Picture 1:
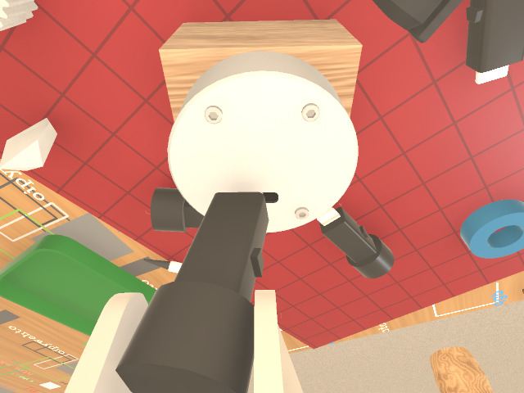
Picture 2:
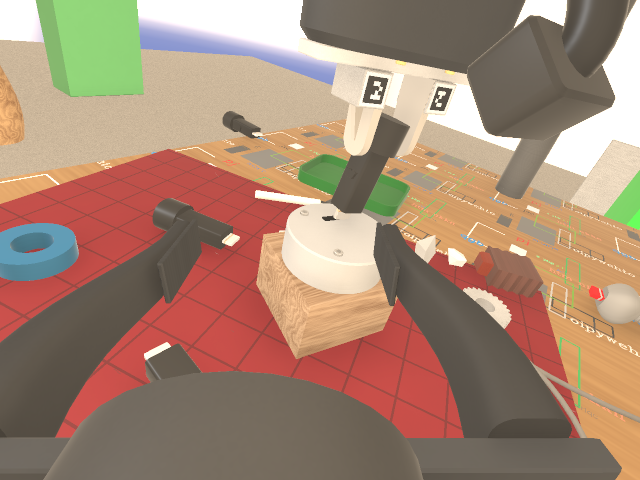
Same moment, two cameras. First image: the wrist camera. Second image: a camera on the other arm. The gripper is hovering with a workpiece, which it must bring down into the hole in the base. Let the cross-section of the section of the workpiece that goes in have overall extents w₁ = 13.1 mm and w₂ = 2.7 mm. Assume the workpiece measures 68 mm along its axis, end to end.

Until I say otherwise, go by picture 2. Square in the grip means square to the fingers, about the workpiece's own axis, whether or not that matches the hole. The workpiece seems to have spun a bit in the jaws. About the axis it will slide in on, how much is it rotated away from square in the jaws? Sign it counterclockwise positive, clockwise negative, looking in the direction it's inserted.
7°
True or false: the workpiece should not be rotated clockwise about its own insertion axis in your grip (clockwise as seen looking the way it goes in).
False
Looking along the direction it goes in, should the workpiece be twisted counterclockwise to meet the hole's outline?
No.
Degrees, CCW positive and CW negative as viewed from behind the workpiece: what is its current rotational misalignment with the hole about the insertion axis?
7°
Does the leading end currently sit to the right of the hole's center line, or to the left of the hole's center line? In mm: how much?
5.2 mm right
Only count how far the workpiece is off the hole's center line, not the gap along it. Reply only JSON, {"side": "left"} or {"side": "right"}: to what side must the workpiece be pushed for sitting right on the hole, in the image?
{"side": "left"}
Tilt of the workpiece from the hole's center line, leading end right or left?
Left
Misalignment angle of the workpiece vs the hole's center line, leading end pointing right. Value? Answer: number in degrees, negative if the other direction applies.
-8
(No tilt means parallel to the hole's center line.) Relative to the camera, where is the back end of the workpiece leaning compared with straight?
Away from the camera
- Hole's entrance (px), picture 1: (257,198)
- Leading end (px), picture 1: (246,194)
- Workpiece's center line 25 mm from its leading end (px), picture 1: (230,242)
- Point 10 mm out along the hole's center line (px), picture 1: (258,215)
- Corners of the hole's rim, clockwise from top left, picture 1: (238,193), (277,193), (277,202), (239,202)
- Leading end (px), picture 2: (340,218)
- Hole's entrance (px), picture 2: (332,218)
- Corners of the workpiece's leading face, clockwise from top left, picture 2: (333,217), (346,217), (348,219), (335,219)
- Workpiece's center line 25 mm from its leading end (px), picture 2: (356,184)
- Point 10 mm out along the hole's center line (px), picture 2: (336,204)
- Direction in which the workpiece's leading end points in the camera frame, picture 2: [-0.37, 0.81, 0.45]
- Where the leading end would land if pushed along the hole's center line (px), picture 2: (340,219)
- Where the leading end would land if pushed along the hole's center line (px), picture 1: (246,192)
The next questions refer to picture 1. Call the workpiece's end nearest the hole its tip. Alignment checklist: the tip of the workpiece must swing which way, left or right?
left
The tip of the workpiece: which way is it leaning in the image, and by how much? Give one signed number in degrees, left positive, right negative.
-11°
